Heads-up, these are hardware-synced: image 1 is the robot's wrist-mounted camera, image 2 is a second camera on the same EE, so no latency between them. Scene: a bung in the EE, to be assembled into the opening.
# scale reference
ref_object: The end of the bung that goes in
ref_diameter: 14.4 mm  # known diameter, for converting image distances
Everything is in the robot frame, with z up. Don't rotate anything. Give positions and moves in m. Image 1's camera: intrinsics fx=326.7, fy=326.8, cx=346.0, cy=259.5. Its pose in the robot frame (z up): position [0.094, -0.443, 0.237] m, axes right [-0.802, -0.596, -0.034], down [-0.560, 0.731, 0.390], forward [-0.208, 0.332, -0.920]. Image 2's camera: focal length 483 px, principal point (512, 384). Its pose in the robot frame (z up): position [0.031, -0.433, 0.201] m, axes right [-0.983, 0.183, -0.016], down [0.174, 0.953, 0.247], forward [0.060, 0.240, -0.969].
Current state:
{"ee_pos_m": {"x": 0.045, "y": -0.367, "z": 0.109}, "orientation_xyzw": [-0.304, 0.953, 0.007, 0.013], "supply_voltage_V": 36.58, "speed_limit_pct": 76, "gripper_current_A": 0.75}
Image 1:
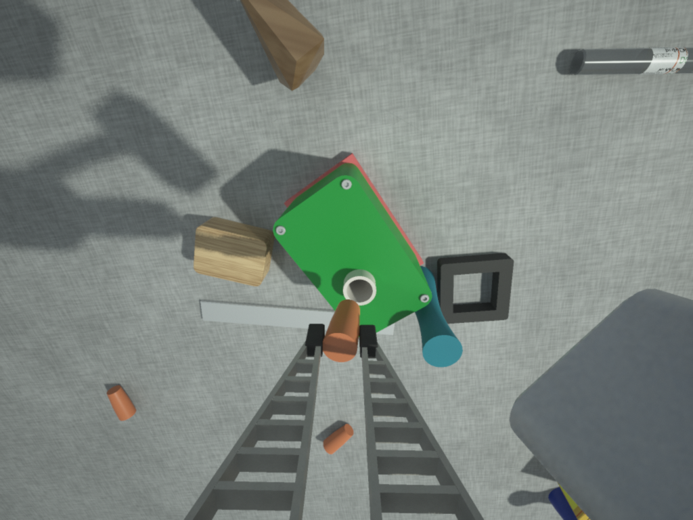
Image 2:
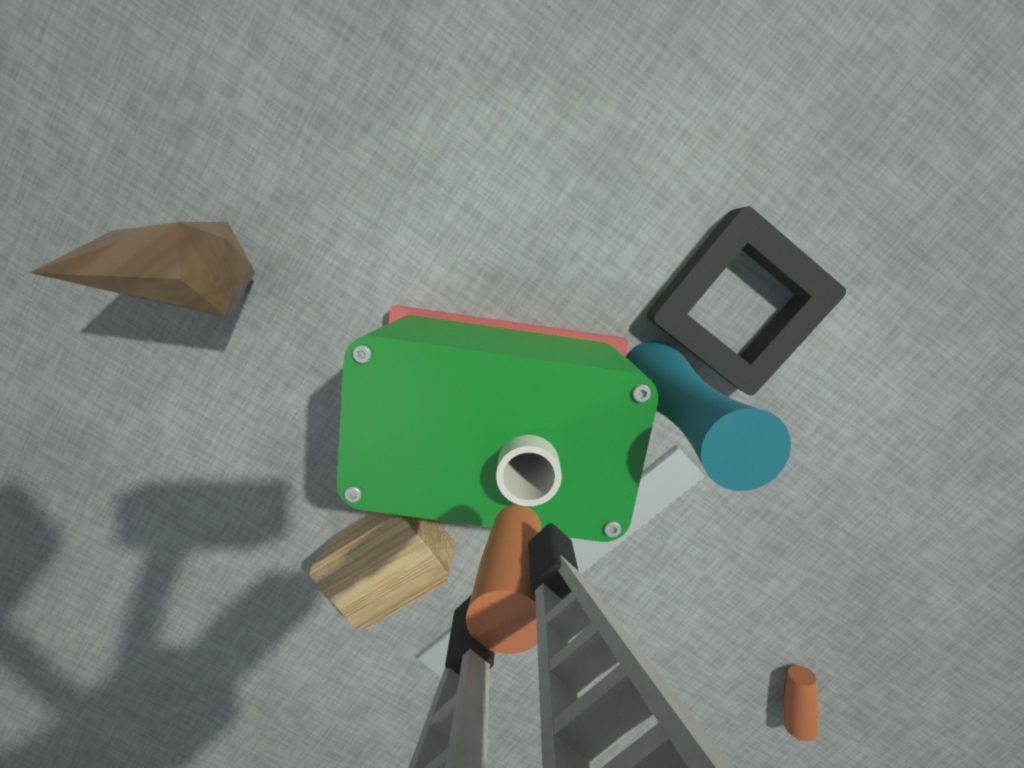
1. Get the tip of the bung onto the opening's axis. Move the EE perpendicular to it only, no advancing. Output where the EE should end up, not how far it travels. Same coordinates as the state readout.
{"x": 0.041, "y": -0.371, "z": 0.109}
